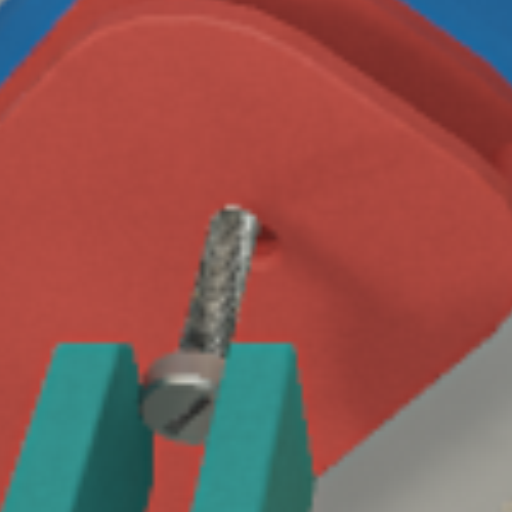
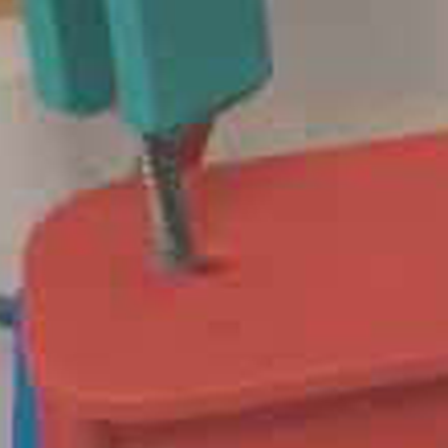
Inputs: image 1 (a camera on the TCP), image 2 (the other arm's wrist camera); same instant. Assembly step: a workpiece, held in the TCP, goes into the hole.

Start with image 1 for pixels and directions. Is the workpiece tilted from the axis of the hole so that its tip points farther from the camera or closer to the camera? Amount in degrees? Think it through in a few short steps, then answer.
Tip at (235, 222)
10 mm back along its center line: (212, 317)
If it were straight, that would be at (204, 313)
The difference has a component of 2.5 px farther from the camera
At about 9.09 px/mm, that's 2.5 / 9.09 = 0.3 mm
Its tail end leans asin(0.3 / 10) = 2° that way, so its tip points closer to the camera
So: 2° closer
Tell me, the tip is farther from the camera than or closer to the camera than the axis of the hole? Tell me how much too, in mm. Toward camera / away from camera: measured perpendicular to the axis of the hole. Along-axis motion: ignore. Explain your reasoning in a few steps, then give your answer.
Image 1: tip at (235, 222), hole at (250, 247)
Image 2: tip at (176, 263), hole at (211, 260)
Let g be the gap along the axis, d the offset away from image 1's camera, and s the offset to the right in image 1
s ≈ -1.8 mm
In image 1 it looks -1.5 mm out along the axis: 0.72 g + 0.7 d + 0.01 s = -1.5
In image 2 it looks -3.5 mm across the axis (right is positive): 0.92 d - 0.39 s = -3.5
Solving: g = 2.4 mm, d = -4.6 mm
So: 4.6 mm closer
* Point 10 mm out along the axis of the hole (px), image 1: (221, 336)
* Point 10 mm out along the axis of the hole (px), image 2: (199, 175)
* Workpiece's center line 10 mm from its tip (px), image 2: (163, 172)
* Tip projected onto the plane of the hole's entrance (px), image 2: (179, 282)
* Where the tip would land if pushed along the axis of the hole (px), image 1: (242, 203)
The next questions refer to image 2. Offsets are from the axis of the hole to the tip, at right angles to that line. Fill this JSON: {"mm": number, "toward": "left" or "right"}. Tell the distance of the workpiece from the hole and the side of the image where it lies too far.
{"mm": 3.5, "toward": "left"}
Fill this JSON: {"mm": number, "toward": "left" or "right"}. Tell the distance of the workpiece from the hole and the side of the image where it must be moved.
{"mm": 3.5, "toward": "right"}
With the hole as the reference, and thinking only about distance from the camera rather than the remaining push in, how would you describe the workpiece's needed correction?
Further from the camera
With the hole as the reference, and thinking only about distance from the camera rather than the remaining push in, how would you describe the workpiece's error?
Closer to the camera than the target
